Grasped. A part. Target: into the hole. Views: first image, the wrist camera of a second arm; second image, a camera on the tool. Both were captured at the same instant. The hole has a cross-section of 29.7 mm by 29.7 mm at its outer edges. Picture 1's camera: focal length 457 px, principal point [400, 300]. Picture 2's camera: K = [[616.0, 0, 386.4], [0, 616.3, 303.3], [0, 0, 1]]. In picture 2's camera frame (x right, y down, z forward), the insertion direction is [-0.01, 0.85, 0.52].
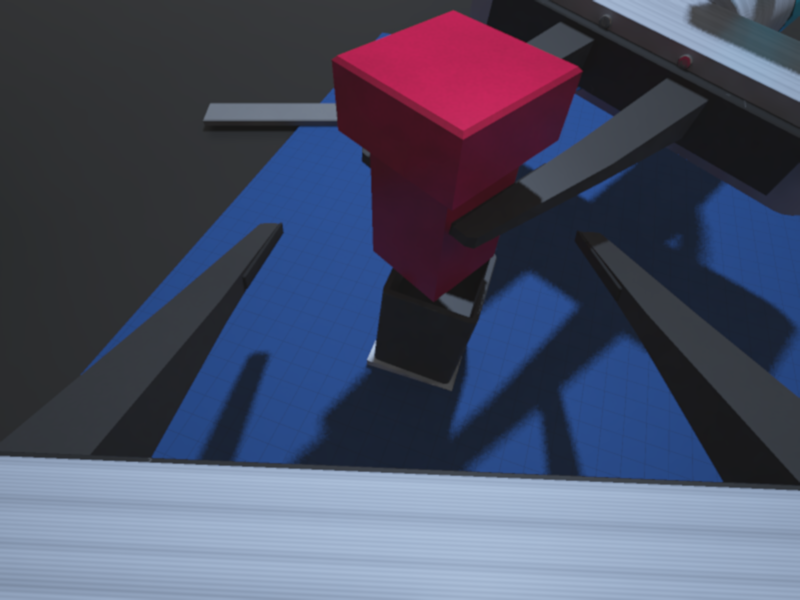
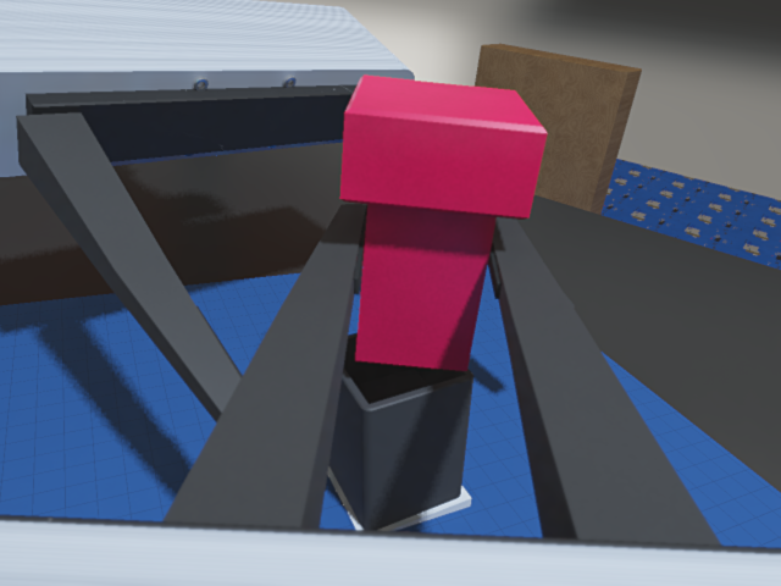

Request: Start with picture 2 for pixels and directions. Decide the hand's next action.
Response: Tilt the part's rear end 4° to the left and 2° nearer to the camera, pivoting on its leading end. Turn it 28° anticlockwise, as seen from its rear end. Shift the part 4.6 mm to the left and 1.7 mm nearer to the camera. Then guide it straight in.
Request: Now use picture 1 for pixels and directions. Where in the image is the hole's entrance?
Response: [442, 271]
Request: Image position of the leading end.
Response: [433, 253]
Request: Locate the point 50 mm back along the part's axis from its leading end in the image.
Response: [450, 121]
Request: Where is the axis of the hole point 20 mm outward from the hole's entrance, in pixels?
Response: [453, 233]
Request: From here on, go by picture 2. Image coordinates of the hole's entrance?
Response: [394, 358]
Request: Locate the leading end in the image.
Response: [411, 335]
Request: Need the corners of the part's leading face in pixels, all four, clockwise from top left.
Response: [363, 305], [460, 314], [467, 371], [355, 360]
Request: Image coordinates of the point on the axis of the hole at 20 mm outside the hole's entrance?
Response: [396, 299]
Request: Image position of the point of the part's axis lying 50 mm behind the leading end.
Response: [434, 162]
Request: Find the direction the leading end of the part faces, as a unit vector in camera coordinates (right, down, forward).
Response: [-0.09, 0.87, 0.49]
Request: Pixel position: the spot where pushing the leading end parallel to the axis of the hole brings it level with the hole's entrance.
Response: [410, 355]
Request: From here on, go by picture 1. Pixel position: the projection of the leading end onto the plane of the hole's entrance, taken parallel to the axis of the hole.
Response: [430, 266]
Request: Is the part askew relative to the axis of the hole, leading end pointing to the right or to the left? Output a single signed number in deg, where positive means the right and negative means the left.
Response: 5
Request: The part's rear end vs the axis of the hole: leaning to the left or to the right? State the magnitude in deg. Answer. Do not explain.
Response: Left, 5°
